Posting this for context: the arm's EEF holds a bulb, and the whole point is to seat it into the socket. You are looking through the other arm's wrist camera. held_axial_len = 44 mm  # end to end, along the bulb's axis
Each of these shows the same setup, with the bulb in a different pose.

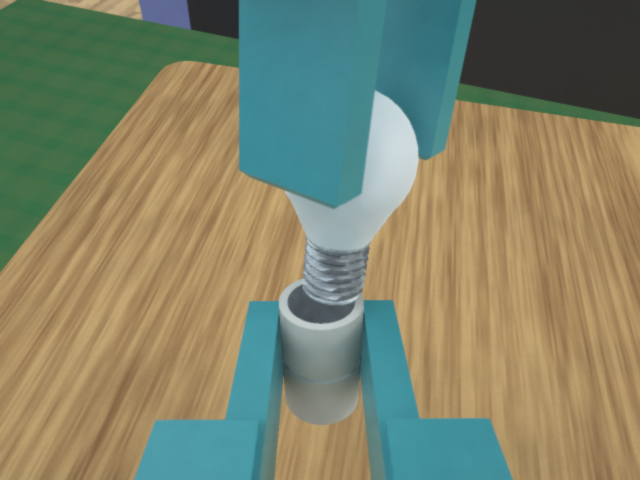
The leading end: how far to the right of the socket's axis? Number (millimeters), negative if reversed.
2.5

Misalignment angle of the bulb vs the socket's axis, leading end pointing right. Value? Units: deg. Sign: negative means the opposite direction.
-5
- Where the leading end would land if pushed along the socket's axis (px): [332, 294]

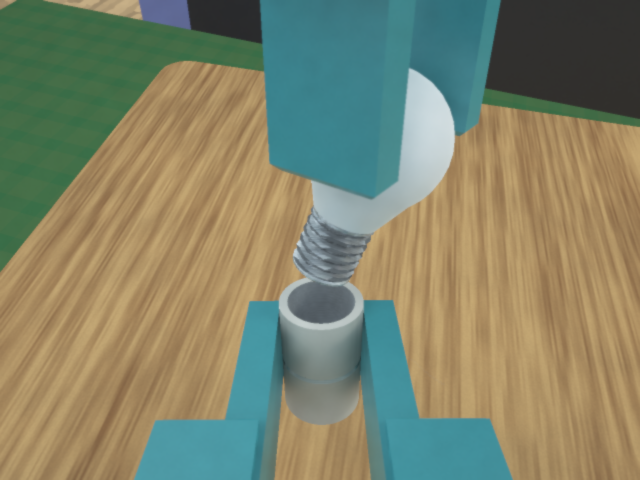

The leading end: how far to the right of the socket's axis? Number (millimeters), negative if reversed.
0.1

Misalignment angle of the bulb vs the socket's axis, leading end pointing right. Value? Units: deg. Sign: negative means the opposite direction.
-21
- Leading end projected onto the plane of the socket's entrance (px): [321, 295]

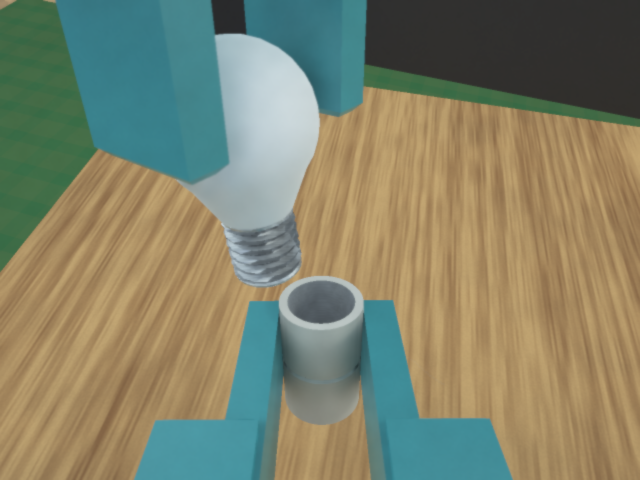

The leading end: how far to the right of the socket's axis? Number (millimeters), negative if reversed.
-10.7

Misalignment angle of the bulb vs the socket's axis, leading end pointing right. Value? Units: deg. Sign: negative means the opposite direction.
6
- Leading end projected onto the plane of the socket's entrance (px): [272, 314]

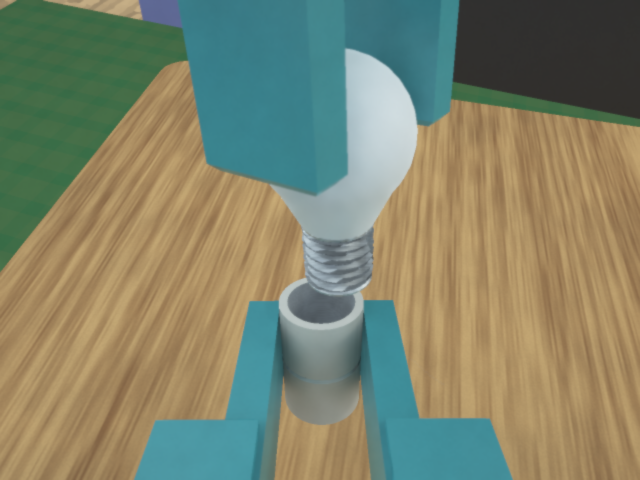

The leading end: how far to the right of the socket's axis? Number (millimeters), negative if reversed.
3.8

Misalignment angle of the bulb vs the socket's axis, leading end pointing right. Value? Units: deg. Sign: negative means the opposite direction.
2
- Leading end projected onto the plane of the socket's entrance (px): [338, 313]

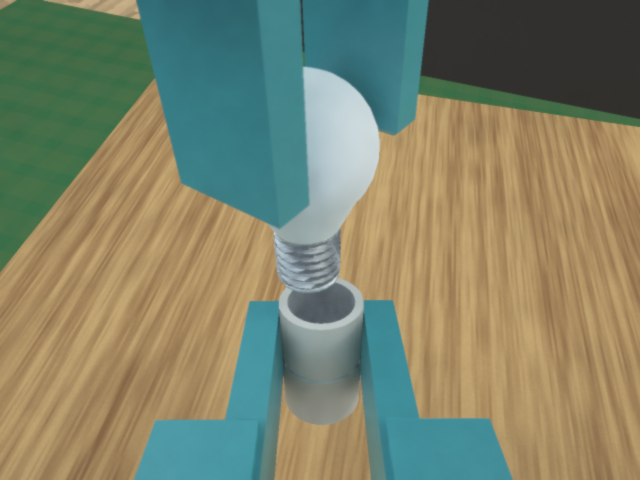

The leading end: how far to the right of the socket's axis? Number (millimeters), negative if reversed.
-2.6

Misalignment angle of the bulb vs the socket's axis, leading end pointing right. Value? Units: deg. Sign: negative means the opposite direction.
1
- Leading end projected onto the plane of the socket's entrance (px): [309, 295]

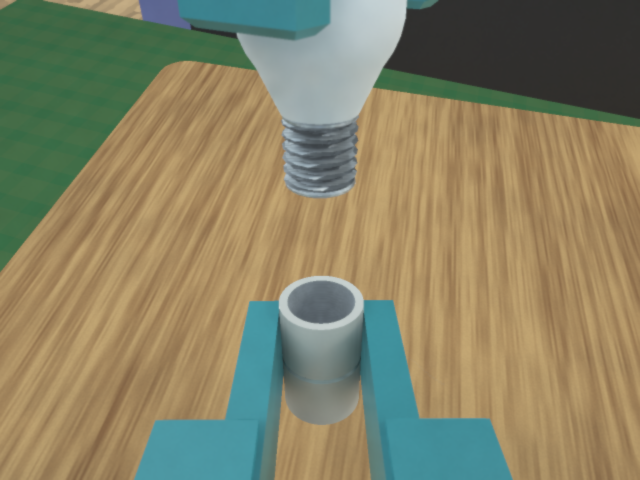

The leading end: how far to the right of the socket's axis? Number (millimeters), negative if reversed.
0.0

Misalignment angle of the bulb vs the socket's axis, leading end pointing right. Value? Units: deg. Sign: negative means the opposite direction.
0
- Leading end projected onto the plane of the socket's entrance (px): [321, 300]

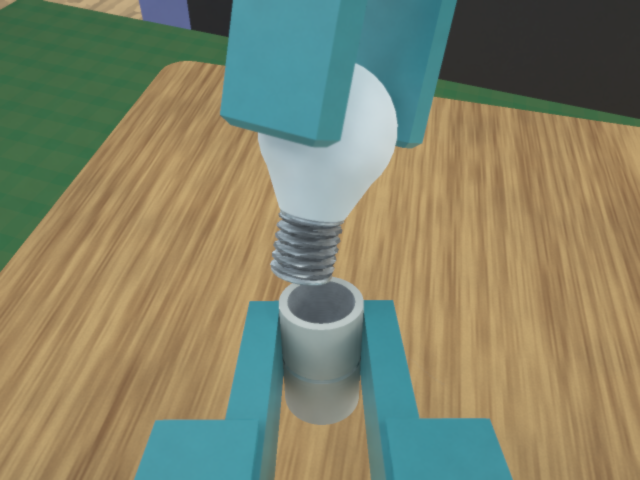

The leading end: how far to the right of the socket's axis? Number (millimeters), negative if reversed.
-4.3

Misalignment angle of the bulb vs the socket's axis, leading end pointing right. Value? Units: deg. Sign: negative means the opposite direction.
-11
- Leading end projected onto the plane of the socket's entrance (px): [302, 299]

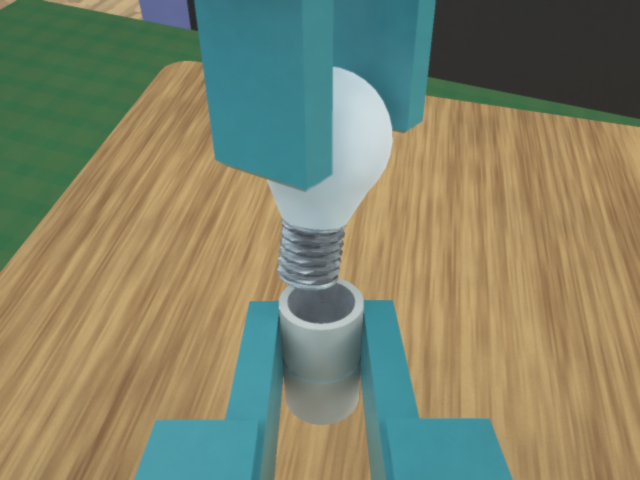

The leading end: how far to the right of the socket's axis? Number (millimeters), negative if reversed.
-2.9

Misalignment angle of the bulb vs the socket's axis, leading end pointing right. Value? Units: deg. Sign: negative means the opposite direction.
-7
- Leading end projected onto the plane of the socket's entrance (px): [308, 293]
